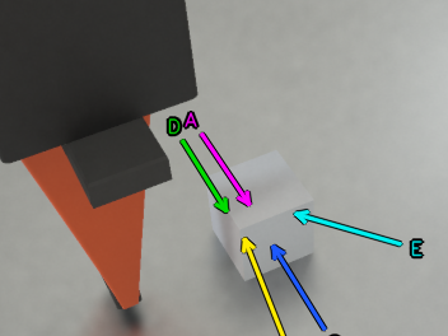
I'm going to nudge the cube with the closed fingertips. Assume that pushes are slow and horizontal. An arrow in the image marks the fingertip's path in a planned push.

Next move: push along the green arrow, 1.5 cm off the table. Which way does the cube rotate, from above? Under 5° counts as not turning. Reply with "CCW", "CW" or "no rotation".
CCW
